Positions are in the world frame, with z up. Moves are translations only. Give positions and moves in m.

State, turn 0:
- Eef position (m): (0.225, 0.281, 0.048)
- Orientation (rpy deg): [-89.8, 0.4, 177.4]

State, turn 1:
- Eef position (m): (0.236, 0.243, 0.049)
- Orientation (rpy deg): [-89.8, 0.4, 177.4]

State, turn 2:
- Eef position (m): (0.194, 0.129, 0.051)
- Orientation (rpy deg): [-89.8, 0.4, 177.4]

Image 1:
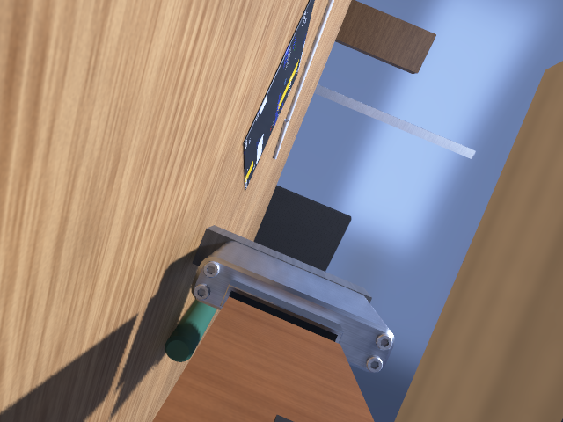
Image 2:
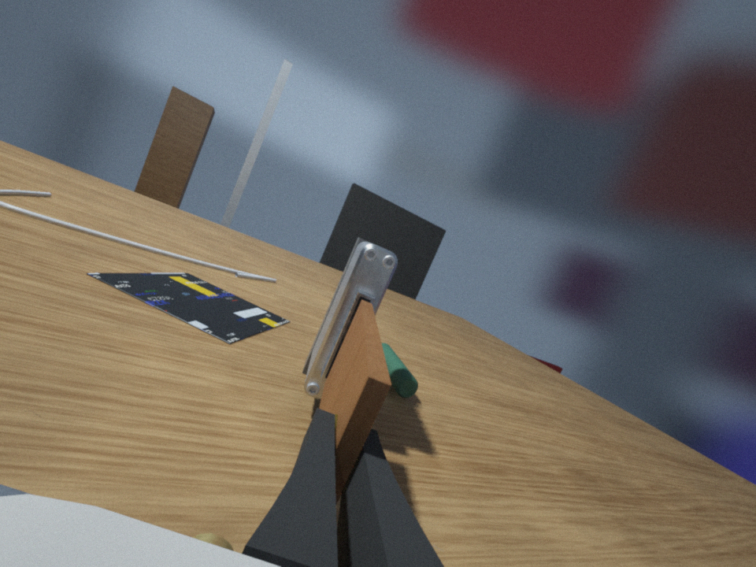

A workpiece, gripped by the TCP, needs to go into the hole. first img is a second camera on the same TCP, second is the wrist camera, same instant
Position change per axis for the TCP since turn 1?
(-0.042, -0.114, 0.002)

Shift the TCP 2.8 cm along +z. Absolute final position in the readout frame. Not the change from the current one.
(0.194, 0.129, 0.079)
